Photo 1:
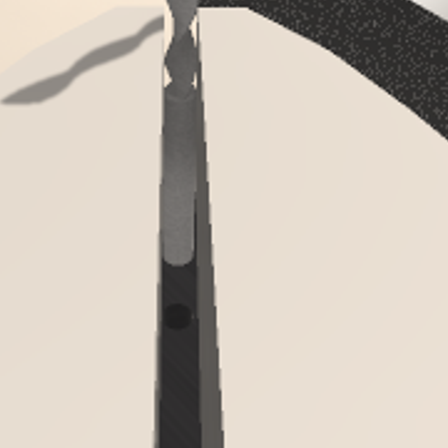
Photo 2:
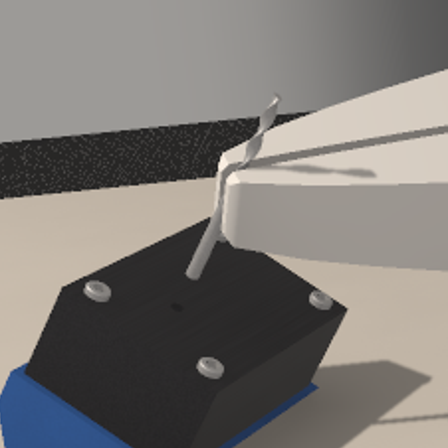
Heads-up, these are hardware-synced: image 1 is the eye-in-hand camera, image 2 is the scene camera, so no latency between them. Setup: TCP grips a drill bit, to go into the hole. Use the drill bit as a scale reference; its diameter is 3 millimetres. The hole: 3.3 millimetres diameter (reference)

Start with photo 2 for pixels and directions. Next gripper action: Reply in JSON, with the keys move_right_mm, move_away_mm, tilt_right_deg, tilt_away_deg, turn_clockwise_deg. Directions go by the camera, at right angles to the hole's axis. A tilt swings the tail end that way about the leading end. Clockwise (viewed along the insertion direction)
{"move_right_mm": 0.1, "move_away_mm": 0.1, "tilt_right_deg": 0, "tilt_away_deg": 0, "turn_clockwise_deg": 0}
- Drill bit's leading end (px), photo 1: (178, 255)
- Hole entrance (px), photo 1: (177, 316)
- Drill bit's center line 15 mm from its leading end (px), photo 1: (179, 142)
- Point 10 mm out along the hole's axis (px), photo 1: (178, 246)
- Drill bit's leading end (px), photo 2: (191, 276)
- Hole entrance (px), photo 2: (177, 307)
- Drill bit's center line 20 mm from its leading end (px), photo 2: (226, 202)
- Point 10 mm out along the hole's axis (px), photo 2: (194, 271)
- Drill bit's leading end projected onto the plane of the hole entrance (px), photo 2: (176, 307)
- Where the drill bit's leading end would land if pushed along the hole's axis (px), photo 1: (177, 315)
